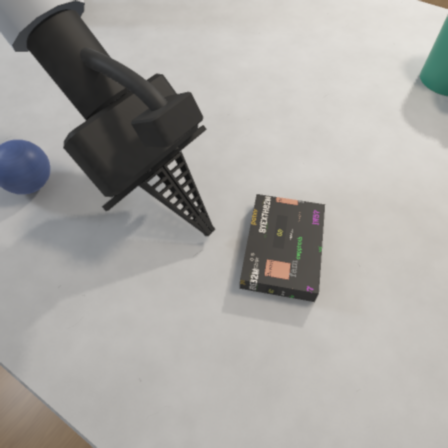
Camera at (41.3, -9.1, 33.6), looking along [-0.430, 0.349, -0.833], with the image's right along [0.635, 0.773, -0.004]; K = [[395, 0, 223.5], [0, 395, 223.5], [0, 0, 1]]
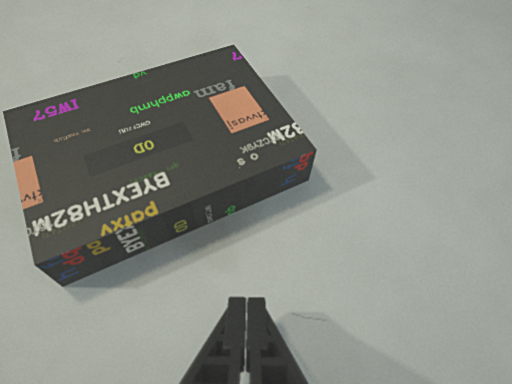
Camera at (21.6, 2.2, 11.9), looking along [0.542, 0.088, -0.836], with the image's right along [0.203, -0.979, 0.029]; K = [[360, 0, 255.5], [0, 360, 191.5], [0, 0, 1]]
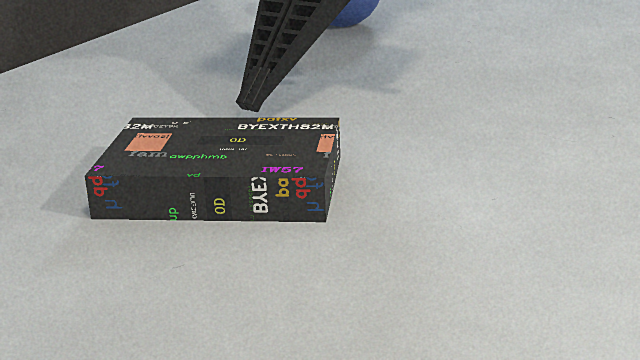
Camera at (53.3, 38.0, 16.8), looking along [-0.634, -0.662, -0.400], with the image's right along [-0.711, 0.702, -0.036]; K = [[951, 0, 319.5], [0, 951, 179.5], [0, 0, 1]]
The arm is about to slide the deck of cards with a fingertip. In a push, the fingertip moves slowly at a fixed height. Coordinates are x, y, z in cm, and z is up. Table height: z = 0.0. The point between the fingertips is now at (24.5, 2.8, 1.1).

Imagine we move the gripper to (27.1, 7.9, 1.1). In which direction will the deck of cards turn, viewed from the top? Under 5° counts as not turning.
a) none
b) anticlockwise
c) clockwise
c
